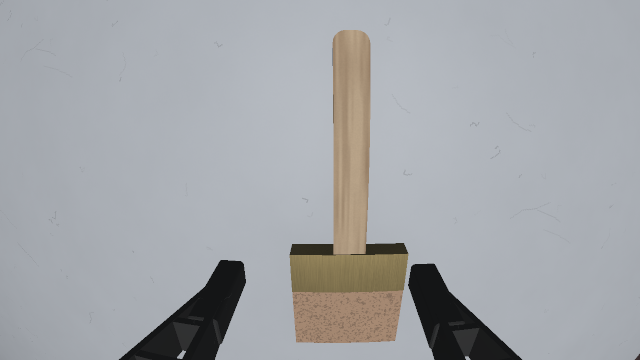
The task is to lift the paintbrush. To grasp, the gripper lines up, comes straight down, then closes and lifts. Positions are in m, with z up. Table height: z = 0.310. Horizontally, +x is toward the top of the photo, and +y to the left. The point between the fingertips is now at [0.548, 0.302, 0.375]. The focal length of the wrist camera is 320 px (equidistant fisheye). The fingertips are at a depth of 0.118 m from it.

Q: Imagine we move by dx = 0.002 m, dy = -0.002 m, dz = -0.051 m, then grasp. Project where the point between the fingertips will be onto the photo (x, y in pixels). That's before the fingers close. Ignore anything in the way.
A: [331, 217]

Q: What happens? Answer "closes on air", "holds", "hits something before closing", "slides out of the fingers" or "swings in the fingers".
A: closes on air

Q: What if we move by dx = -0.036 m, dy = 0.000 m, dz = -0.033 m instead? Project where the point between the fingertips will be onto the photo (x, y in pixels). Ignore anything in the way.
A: [327, 298]

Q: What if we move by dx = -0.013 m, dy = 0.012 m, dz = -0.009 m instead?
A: [298, 288]

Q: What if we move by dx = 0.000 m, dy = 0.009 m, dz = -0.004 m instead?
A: [305, 269]

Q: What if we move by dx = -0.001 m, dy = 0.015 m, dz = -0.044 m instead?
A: [298, 228]
